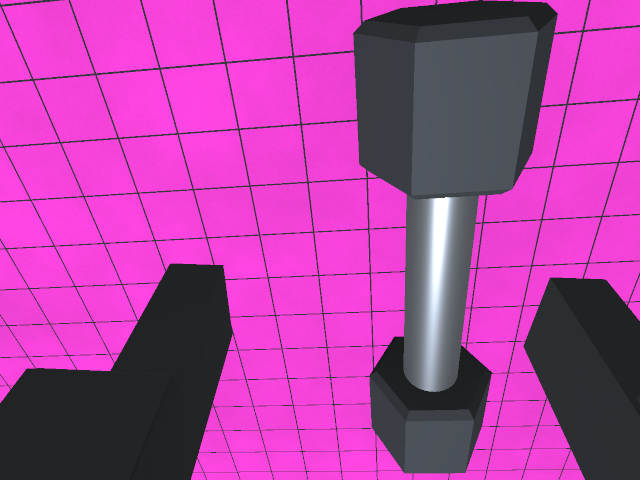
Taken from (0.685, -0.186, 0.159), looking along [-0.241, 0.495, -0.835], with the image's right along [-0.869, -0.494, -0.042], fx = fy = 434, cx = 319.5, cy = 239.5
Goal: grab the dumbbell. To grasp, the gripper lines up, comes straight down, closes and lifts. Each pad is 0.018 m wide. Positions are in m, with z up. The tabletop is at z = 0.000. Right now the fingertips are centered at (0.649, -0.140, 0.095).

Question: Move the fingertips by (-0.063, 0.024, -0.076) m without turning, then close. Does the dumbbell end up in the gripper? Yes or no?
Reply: Yes

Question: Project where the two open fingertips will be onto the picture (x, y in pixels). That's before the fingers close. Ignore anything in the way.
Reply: (388, 275) and (538, 280)

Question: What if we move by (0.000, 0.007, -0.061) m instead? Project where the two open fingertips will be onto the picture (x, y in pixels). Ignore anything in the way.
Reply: (260, 189) and (447, 195)

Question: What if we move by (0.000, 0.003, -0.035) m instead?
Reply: (252, 221) and (477, 229)

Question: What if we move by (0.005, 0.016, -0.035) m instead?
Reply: (218, 247) and (433, 255)

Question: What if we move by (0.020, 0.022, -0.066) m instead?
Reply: (192, 188) and (369, 194)

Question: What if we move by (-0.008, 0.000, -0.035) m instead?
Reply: (282, 225) and (507, 232)
